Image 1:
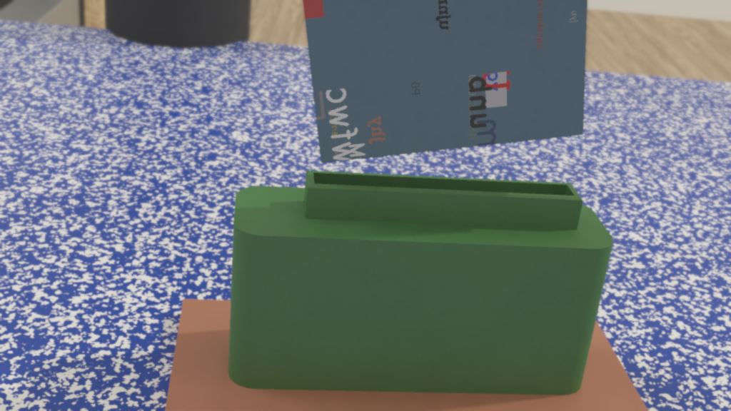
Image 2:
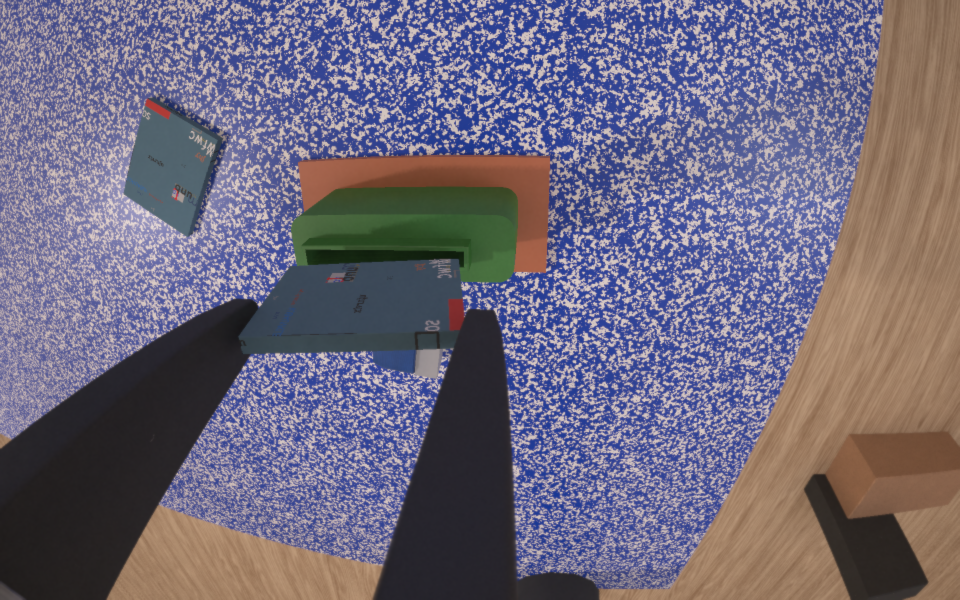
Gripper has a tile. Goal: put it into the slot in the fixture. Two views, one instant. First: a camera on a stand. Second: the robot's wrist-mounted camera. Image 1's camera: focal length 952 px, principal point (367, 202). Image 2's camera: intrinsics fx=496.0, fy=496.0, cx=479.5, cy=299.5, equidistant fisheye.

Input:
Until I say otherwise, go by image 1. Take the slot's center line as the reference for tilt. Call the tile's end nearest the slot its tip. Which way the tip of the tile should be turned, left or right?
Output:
It should be turned to the left.
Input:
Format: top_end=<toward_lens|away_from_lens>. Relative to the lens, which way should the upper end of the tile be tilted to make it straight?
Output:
top_end=away_from_lens
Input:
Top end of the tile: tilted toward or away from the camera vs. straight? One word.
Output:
toward
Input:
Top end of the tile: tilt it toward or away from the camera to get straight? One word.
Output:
away
